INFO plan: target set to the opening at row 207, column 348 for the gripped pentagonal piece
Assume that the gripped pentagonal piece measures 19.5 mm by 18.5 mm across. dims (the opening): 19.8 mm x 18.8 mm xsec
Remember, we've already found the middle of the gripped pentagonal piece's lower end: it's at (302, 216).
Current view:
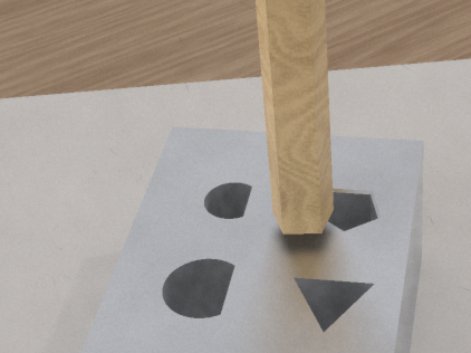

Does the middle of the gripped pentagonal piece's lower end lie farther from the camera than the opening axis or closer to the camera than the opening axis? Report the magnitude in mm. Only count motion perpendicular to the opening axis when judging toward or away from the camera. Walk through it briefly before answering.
Leading end at (302, 216), opening at (348, 207)
Gap along the axis ≈ 4.1 mm
Pushed straight in, it lands at (303, 226)
Its miss has a component of 16.2 px closer to the camera
Scale that way ≈ 2.05 px/mm
Offset = 16.2 / 2.05 = 7.9 mm
=> 7.9 mm closer
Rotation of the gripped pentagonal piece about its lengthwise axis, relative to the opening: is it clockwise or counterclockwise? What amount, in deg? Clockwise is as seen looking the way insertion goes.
28 degrees clockwise
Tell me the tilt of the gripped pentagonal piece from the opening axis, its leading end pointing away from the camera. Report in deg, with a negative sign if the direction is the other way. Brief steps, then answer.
If it were straight, the gripped pentagonal piece would be seen about 49° from end-on
It's seen about 51° from end-on
Its rear end leans 51 - 49 = 2° farther from the camera, so its leading end points closer to the camera
=> -2
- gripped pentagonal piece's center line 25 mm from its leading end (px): (298, 153)
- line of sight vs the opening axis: 49 degrees
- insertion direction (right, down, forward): [0.04, 0.77, 0.64]
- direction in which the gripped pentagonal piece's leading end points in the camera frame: [0.04, 0.79, 0.61]
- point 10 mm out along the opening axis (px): (347, 184)
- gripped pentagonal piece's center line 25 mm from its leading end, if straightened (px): (298, 154)
